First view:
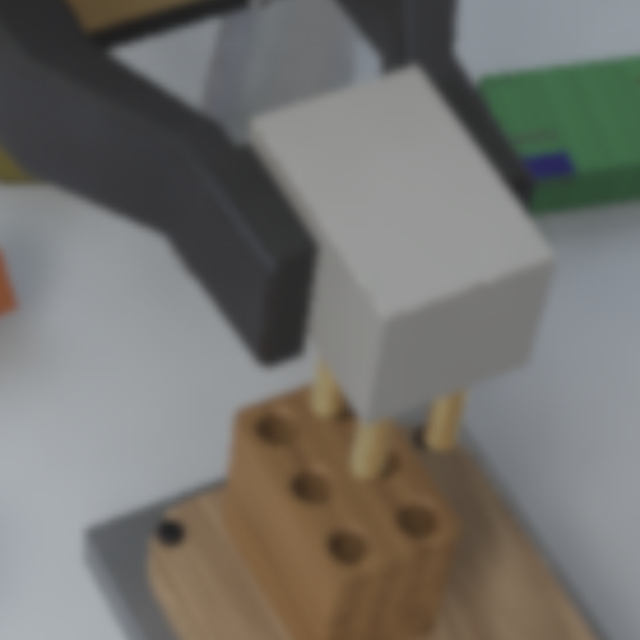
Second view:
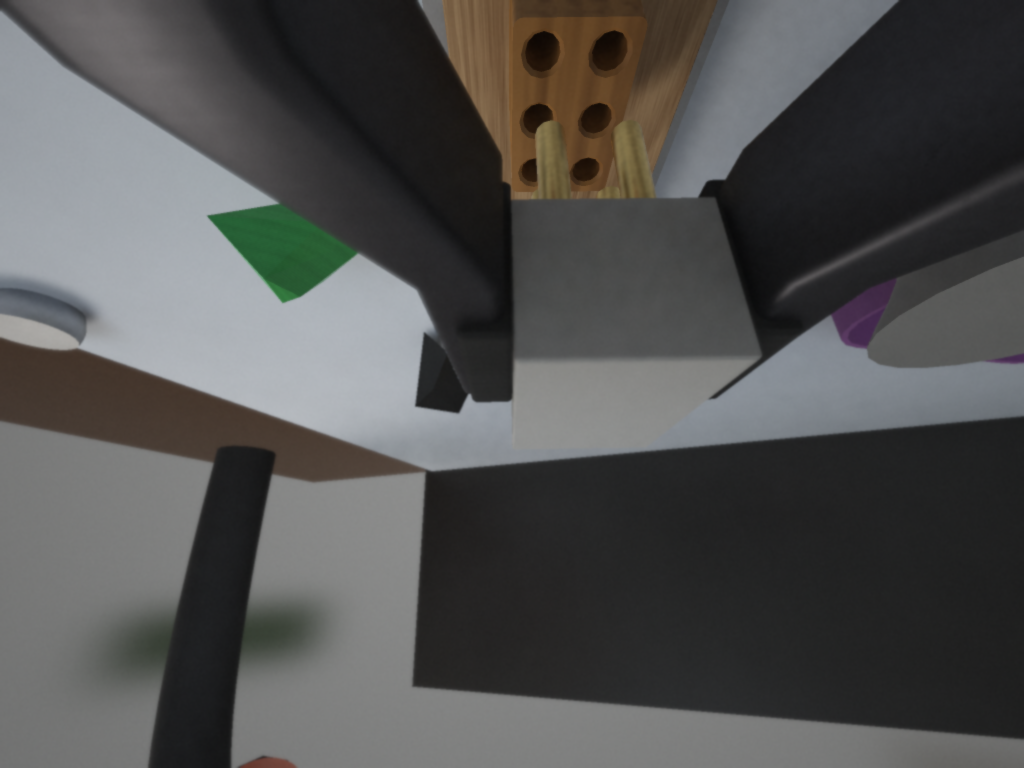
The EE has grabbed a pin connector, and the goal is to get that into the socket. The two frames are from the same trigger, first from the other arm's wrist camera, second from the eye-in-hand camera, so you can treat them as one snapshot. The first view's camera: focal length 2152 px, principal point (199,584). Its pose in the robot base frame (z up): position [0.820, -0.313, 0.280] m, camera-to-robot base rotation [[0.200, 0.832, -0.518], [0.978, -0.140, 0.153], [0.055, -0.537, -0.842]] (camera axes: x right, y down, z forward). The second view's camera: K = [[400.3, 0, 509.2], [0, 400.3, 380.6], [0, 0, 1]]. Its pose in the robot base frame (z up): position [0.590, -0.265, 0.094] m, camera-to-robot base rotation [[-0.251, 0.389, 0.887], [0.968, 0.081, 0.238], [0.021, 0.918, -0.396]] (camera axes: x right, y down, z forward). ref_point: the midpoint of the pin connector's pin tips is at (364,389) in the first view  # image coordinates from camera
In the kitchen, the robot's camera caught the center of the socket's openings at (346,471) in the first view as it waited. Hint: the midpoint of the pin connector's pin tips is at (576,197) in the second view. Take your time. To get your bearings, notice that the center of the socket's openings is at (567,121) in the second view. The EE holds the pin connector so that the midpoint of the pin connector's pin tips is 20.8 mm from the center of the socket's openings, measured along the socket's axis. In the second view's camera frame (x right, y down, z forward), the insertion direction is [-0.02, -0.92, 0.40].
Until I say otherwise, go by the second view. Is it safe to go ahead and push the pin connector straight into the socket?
Yes. It's lined up and straight, so guide it straight in.

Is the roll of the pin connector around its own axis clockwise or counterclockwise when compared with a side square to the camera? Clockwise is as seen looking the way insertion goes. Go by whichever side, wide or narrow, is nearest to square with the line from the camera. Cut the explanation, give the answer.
clockwise
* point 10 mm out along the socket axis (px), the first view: (354,432)
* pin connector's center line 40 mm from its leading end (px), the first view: (399,201)
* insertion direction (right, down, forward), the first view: [-0.05, 0.54, 0.84]
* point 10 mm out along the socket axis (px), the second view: (571,155)
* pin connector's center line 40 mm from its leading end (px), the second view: (598,398)
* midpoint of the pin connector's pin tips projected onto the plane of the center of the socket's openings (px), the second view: (567,123)
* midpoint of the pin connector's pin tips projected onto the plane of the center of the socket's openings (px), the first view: (347,473)
